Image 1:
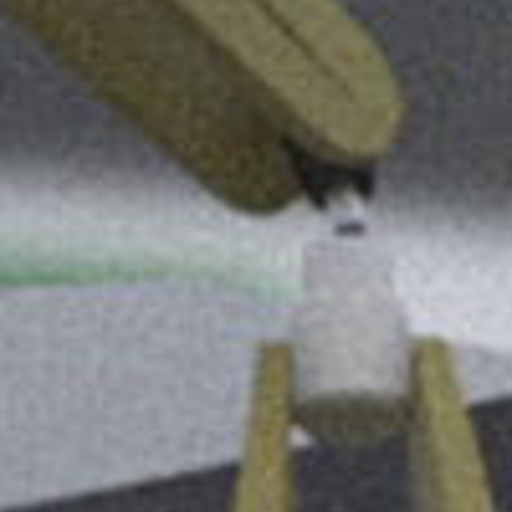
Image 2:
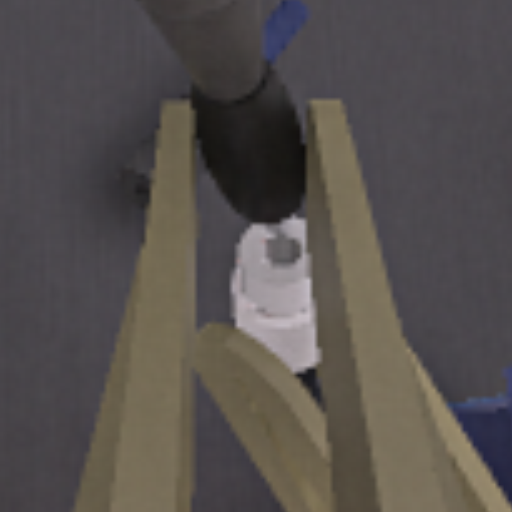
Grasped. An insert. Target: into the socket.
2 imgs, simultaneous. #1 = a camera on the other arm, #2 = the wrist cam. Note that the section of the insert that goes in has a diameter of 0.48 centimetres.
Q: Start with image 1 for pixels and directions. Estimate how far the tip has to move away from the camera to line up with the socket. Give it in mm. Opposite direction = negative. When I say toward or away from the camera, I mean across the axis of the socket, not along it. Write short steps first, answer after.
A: Image 1: tip at [350, 232], socket at [347, 261]
Image 2: tip at [278, 222], socket at [281, 249]
Let g be the gap along the axis, d the offset away from image 1's camera, and s the offset to the right in image 1
s ≈ 0.6 mm
In image 1 it looks 3.9 mm out along the axis: 0.84 g - 0.55 d = 3.9
In image 2 it looks 3.9 mm out along the axis: 0.57 g + 0.57 d + 0.59 s = 3.9
Solving: g = 5.3 mm, d = 1.0 mm
So: -1.0
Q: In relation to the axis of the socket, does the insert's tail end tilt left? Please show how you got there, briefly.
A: Tip at [350, 232]
10 mm back along its center line: [337, 176]
If it were straight, that would be at [348, 173]
The difference has a component of 10.5 px left
At about 7.14 px/mm, that's 10.5 / 7.14 = 1.5 mm
Its tail end leans asin(1.5 / 10) = 9° that way, so its tip points right
So: Yes
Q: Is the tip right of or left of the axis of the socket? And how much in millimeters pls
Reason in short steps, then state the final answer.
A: Tip at [350, 232], socket at [347, 261]
Gap along the axis ≈ 5.3 mm
Pushed straight in, it lands at [351, 264]
Its miss has a component of 4.3 px right
Scale that way ≈ 7.55 px/mm
Offset = 4.3 / 7.55 = 0.6 mm
So: Right, 0.6 mm
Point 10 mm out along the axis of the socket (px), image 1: [345, 199]
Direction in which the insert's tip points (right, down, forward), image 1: [0.16, 0.71, -0.69]
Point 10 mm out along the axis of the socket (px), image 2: [279, 208]
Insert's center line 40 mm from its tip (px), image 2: [218, 40]
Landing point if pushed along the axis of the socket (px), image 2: [279, 244]
